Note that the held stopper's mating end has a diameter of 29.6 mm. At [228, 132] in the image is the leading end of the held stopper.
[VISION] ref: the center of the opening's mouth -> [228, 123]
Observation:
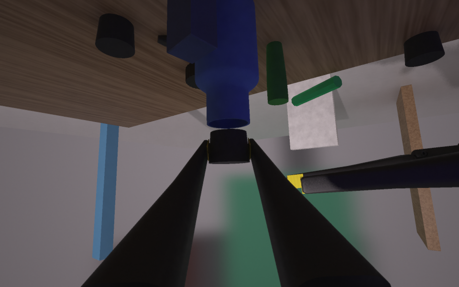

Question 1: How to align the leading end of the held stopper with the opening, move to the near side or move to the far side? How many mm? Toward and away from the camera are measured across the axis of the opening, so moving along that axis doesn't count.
Can't tell exactly from this view: somewhere between 3 mm to the near side and 11 mm to the far side. A closer look or another angle would help.
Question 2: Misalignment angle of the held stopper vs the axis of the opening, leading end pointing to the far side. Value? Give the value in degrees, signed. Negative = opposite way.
0
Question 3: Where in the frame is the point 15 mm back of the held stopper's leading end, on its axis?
[228, 151]
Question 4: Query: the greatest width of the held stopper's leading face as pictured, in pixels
36
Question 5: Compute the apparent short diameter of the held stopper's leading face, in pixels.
7
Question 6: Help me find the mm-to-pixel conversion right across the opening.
1.3
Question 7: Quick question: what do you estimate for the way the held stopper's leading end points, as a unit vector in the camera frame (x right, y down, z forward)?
[-0.03, -0.99, 0.16]
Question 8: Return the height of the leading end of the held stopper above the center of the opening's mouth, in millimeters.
7
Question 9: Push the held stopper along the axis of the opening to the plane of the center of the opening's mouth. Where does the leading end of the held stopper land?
[228, 124]
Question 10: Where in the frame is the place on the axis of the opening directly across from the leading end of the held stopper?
[228, 132]
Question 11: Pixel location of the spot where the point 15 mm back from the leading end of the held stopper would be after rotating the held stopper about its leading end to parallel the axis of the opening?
[228, 151]
